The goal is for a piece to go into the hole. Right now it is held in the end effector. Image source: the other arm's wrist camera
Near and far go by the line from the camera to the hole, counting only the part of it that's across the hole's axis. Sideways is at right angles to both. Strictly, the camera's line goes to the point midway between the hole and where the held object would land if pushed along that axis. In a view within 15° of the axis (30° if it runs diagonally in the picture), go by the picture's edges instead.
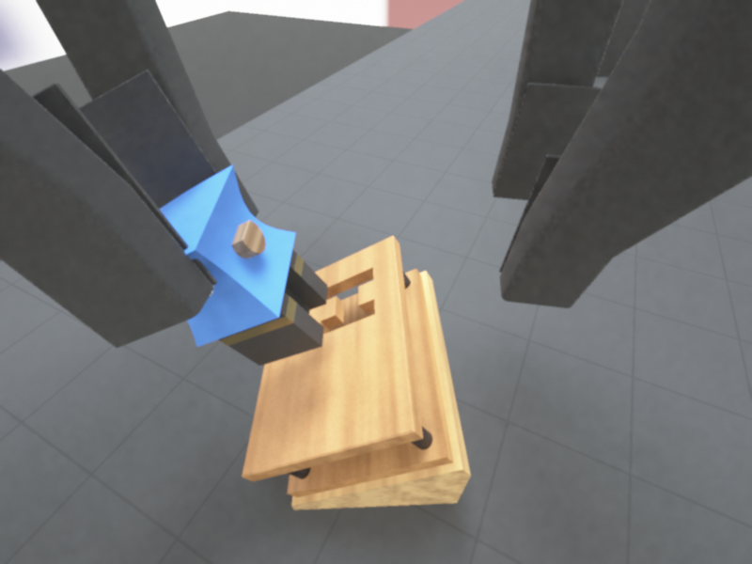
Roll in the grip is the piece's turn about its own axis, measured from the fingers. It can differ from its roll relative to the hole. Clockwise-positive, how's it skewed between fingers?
+9°
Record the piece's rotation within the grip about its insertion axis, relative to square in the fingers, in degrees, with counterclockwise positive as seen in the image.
-9°
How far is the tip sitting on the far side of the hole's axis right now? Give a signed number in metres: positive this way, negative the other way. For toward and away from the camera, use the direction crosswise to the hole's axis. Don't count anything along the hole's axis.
-0.0086
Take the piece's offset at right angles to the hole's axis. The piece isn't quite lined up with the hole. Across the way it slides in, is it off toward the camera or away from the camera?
toward
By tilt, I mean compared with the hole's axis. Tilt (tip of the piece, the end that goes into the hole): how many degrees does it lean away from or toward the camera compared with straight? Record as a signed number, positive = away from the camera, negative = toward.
3°
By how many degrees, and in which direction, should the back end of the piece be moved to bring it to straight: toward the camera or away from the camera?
3°, away from the camera
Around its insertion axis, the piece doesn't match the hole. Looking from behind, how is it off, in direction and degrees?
Clockwise by 2°
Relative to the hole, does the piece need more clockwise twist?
No.
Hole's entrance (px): [346, 300]
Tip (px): [296, 325]
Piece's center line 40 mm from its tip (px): [177, 228]
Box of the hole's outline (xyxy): [319, 269, 374, 334]
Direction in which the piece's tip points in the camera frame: [0.47, 0.58, 0.66]
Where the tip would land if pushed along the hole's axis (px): [325, 349]
